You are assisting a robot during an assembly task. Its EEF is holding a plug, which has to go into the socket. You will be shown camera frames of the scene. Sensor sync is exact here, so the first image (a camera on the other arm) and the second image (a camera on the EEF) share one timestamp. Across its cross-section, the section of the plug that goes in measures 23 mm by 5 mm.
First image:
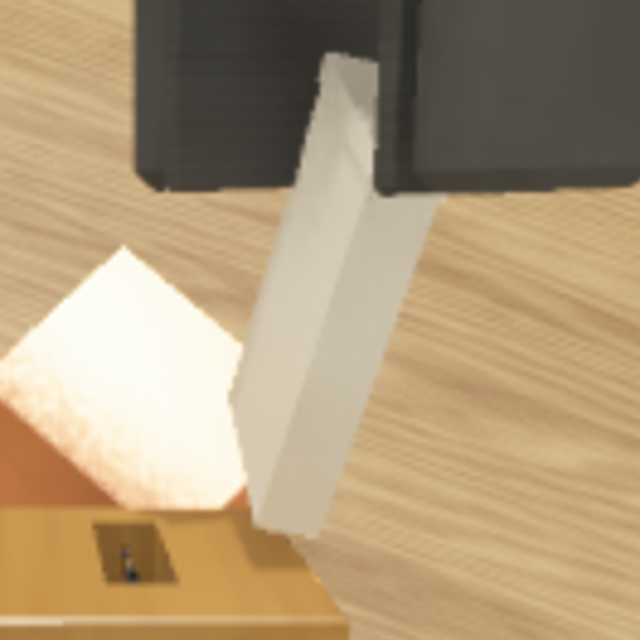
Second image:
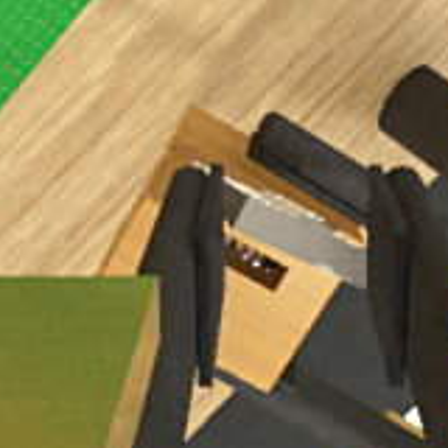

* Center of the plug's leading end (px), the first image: (268, 466)
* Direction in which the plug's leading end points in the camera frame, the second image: [-0.35, -0.23, 0.91]
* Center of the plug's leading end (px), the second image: (242, 200)
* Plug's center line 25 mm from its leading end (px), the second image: (298, 236)
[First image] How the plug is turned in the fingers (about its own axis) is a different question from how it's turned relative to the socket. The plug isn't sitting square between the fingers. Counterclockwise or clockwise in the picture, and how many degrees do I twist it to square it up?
Counterclockwise, 29°
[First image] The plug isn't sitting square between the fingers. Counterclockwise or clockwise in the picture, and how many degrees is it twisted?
Clockwise, 29°
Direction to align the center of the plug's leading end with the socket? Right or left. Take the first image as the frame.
Left
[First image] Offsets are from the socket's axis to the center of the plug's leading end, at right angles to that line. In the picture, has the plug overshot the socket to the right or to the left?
It has overshot to the right.
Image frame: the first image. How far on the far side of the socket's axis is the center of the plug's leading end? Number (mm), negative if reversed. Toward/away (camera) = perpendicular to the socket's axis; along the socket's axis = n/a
4.4
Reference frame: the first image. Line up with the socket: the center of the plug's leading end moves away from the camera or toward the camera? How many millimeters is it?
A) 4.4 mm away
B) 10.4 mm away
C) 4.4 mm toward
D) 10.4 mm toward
C
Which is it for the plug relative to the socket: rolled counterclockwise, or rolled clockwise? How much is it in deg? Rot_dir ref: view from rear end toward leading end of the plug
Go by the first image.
Counterclockwise, 1°
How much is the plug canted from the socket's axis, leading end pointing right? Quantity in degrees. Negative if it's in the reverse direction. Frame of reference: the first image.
-14
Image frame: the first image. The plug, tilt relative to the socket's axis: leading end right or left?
Left
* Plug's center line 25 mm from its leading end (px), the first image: (367, 165)
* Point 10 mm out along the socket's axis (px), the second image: (225, 268)
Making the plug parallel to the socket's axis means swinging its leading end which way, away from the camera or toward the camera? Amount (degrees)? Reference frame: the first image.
Toward, 16°
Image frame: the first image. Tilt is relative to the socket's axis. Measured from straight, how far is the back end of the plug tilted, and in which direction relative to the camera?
16°, toward the camera
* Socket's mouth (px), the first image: (132, 551)
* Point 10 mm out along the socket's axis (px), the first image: (135, 427)
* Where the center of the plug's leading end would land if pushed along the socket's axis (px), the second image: (243, 190)
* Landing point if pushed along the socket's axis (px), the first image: (265, 542)
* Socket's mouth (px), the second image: (227, 250)
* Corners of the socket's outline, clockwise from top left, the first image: (91, 521), (155, 521), (180, 585), (106, 585)
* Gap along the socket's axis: 6.3 mm
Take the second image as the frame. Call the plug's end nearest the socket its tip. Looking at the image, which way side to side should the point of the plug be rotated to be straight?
Right
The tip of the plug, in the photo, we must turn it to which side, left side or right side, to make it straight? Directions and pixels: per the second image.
right
